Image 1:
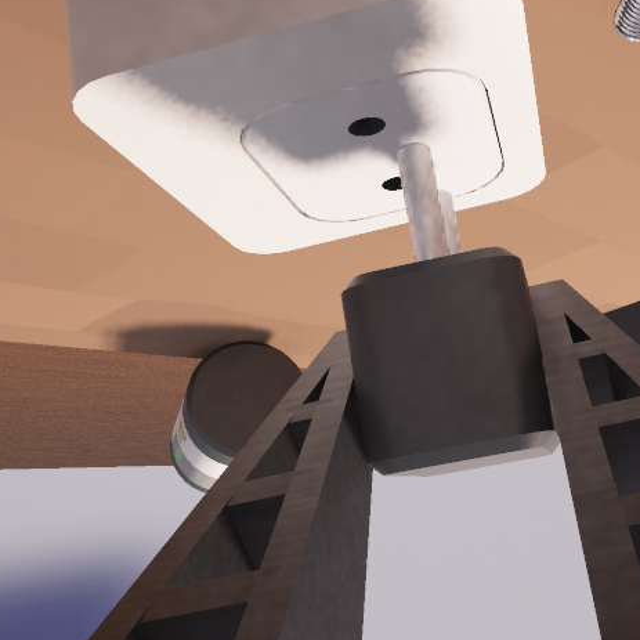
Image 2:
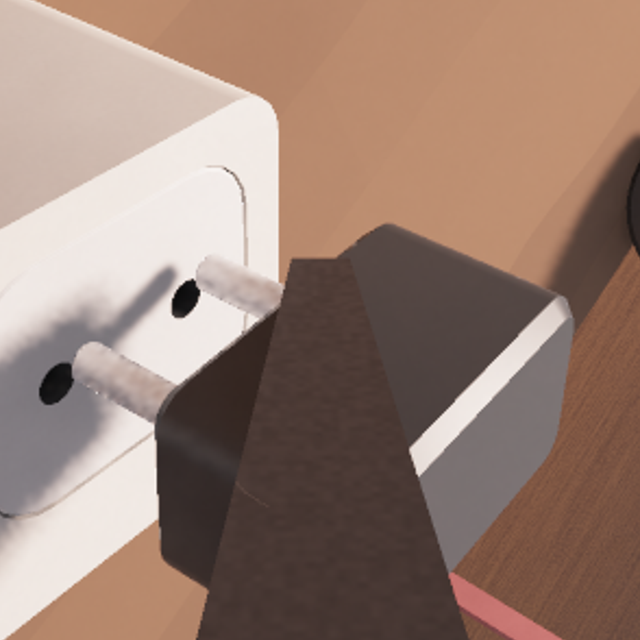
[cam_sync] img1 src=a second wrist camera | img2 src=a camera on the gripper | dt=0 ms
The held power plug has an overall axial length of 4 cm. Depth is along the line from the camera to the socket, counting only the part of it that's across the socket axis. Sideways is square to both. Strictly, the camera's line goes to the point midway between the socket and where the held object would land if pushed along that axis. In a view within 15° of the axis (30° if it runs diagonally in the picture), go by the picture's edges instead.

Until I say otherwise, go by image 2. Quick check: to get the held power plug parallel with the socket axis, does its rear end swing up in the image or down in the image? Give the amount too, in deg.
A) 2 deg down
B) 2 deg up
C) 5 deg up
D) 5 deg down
A
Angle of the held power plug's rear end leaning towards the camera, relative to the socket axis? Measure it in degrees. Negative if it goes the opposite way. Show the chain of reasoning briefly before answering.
Tip at (147, 312)
30 mm back along its center line: (385, 435)
If it were straight, that would be at (373, 442)
The difference has a component of 8.5 px away from the camera
At about 4.67 px/mm, that's 8.5 / 4.67 = 1.8 mm
Its rear end leans asin(1.8 / 30) = 3° that way, so its tip points towards the camera
=> -3
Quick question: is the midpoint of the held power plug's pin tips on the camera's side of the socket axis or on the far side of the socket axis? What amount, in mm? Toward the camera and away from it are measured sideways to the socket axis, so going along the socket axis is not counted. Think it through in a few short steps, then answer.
Image 2: tip at (147, 312), socket at (124, 339)
Image 1: tip at (425, 172), socket at (383, 157)
Let g be the gap along the axis, d the offset away from image 2's camera, and s the offset downward in image 2
s ≈ -3.6 mm
In image 2 it looks 0.6 mm out along the axis: 0.81 g + 0.59 d + 0.01 s = 0.6
In image 1 it looks 5.2 mm across the axis (right is positive): -0.66 d - 0.75 s = 5.2
Solving: g = 3.5 mm, d = -3.8 mm
=> Camera's side, 3.8 mm
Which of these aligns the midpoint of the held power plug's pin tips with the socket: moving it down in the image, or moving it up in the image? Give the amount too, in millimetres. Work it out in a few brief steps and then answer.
Tip at (147, 312), socket at (124, 339)
Gap along the axis ≈ 3.5 mm
Pushed straight in, it lands at (123, 299)
Its miss has a component of 34.5 px up in the image
Scale that way ≈ 9.48 px/mm
Offset = 34.5 / 9.48 = 3.6 mm
=> Down, 3.6 mm
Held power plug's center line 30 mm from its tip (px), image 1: (464, 388)
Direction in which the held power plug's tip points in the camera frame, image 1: [-0.17, -0.97, 0.20]
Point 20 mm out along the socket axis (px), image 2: (262, 422)
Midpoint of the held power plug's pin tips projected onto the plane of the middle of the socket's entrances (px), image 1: (420, 149)
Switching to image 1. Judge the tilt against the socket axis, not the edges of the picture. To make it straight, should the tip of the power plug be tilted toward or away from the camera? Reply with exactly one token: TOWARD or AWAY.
AWAY
